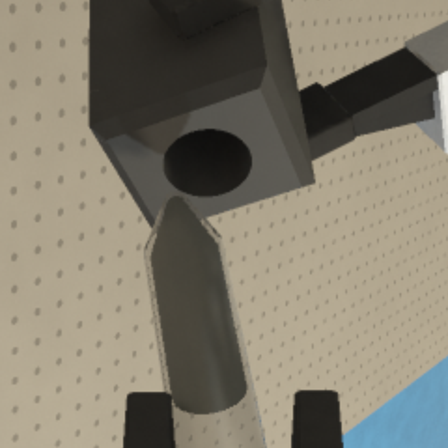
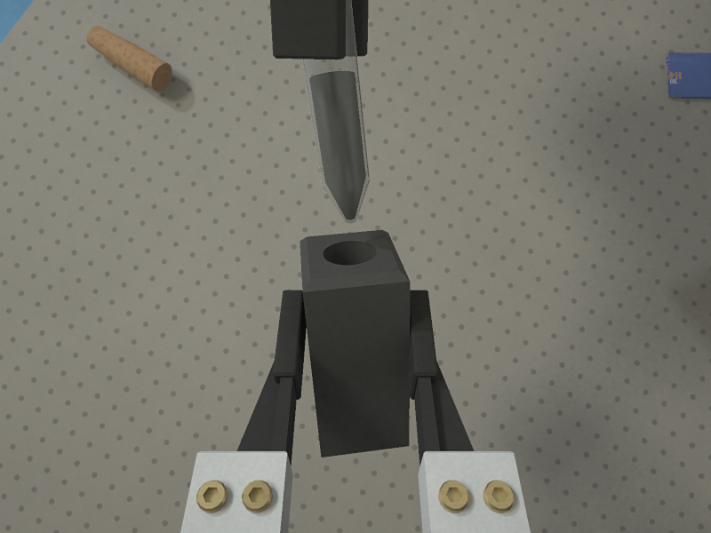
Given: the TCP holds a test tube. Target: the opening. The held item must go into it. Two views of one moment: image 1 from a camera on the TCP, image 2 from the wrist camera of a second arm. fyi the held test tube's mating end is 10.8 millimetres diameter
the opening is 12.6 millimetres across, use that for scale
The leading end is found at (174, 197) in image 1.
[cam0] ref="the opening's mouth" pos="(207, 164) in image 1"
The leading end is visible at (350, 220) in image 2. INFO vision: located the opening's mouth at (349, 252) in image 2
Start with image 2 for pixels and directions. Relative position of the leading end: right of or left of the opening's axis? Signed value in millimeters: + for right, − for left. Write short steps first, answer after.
Leading end at (350, 220), opening at (349, 252)
Gap along the axis ≈ 5.8 mm
Pushed straight in, it lands at (352, 243)
Its miss has a component of 2.7 px right
Scale that way ≈ 4.23 px/mm
Offset = 2.7 / 4.23 = 0.6 mm
Answer: 0.6

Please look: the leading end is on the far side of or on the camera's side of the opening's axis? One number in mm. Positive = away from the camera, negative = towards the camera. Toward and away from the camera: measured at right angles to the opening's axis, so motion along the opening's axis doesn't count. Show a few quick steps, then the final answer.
Image 2: leading end at (350, 220), opening at (349, 252)
Image 1: leading end at (174, 197), opening at (207, 164)
Let g be the gap along the axis, d the offset away from image 2's camera, and s the offset to the right in image 2
s ≈ 0.6 mm
In image 2 it looks 7.4 mm out along the axis: 0.9 g + 0.44 d = 7.4
In image 1 it looks -4.9 mm across the axis (right is positive): -0.98 d - 0.2 s = -4.9
Solving: g = 5.8 mm, d = 4.9 mm
Answer: 4.9

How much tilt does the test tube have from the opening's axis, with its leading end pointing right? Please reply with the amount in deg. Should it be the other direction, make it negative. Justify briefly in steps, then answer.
Leading end at (350, 220)
30 mm back along its center line: (333, 89)
If it were straight, that would be at (343, 86)
The difference has a component of 9.7 px left
At about 4.86 px/mm, that's 9.7 / 4.86 = 2.0 mm
Its rear end leans asin(2.0 / 30) = 4° that way, so its leading end points right
Answer: 4

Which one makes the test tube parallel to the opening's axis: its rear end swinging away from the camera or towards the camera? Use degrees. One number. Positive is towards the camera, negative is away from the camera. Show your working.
Leading end at (350, 220)
30 mm back along its center line: (333, 89)
If it were straight, that would be at (343, 86)
The difference has a component of 1.5 px towards the camera
At about 0.74 px/mm, that's 1.5 / 0.74 = 2.0 mm
Its rear end leans asin(2.0 / 30) = 4° that way, so its leading end points away from the camera
Answer: -4

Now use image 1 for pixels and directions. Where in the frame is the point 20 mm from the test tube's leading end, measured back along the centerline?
(195, 311)

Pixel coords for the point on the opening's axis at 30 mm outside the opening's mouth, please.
(223, 327)

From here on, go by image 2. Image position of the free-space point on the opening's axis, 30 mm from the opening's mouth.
(342, 120)

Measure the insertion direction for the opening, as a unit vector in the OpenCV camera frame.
[0.05, 0.88, 0.47]

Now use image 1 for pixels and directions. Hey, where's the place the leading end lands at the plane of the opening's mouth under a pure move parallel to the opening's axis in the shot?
(173, 169)
